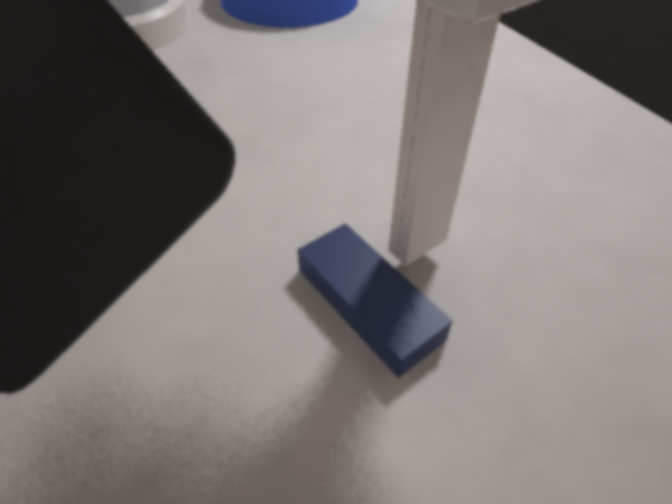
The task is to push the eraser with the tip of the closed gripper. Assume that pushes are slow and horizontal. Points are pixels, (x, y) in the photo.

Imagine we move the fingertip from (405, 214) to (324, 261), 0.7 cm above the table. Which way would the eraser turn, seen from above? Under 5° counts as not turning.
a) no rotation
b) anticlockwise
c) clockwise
b
